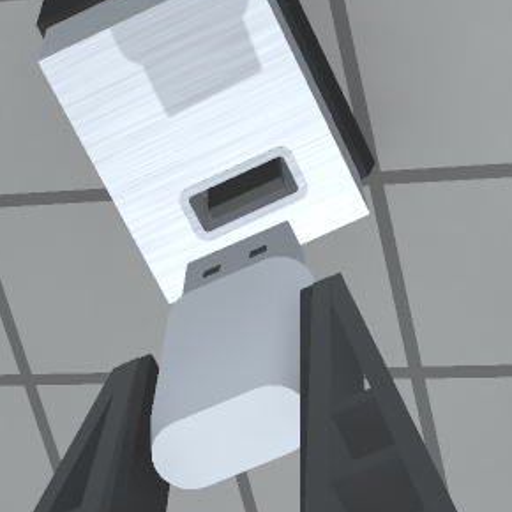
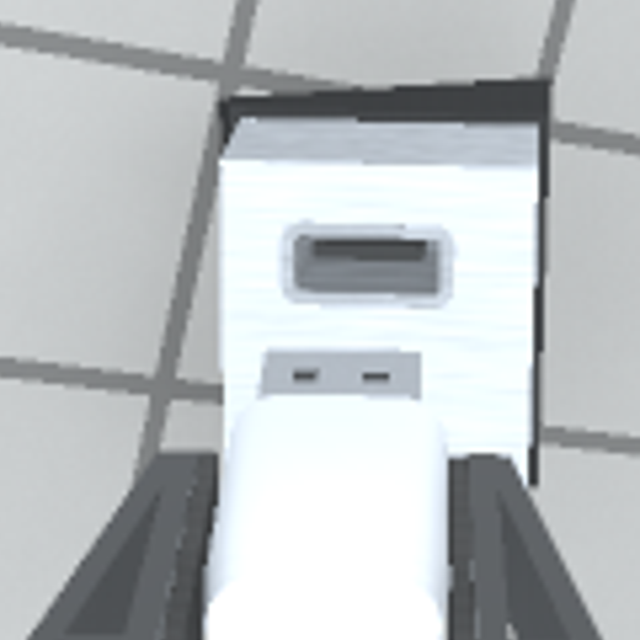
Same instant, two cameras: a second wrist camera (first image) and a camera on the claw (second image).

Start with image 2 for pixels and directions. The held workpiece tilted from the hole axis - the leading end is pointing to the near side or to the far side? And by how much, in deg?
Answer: near side, 1°
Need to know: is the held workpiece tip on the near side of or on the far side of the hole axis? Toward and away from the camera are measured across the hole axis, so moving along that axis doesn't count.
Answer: far side
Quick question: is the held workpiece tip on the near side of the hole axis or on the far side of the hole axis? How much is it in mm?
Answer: far side, 1.5 mm
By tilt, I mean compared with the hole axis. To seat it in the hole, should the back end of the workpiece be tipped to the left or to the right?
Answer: left
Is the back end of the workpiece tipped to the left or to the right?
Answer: right
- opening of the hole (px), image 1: (243, 194)
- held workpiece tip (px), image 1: (245, 259)
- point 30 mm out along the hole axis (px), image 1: (252, 295)
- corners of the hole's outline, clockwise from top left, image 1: (187, 198), (282, 154), (299, 190), (205, 233)
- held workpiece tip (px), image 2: (343, 376)
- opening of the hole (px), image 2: (367, 265)
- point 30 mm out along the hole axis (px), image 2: (337, 387)
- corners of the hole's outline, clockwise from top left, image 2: (294, 235), (441, 239), (440, 295), (294, 291)
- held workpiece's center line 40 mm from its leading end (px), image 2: (324, 621)
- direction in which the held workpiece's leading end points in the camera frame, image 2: [0.02, -0.38, 0.93]
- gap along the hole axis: 23.5 mm
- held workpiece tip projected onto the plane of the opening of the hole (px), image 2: (365, 282)
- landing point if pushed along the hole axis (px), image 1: (239, 183)
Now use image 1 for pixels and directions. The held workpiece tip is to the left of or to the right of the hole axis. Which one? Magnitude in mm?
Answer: left, 0.4 mm
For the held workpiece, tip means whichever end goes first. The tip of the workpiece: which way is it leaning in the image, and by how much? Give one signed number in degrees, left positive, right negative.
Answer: -4°
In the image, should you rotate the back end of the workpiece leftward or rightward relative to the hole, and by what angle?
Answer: Rightward, 4°
